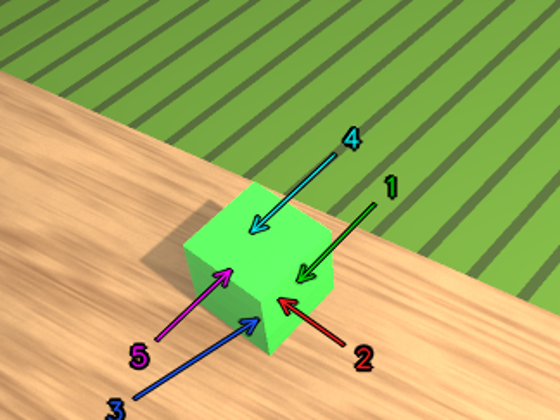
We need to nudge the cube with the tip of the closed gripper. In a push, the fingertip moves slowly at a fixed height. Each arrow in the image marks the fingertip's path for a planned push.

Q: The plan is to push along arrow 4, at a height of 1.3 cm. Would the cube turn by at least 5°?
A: Yes
